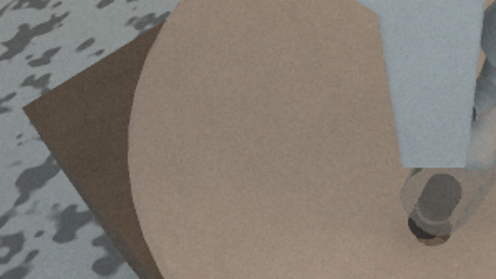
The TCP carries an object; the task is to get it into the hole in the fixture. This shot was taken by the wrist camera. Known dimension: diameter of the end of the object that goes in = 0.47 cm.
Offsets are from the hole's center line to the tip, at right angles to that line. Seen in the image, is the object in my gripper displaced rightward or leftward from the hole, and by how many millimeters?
Leftward, 1 mm
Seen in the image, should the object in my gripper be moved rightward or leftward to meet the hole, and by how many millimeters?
Rightward, 1 mm
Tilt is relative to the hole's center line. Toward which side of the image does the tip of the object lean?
Left
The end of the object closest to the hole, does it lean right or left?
It leans left.
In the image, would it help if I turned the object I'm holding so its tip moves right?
Yes
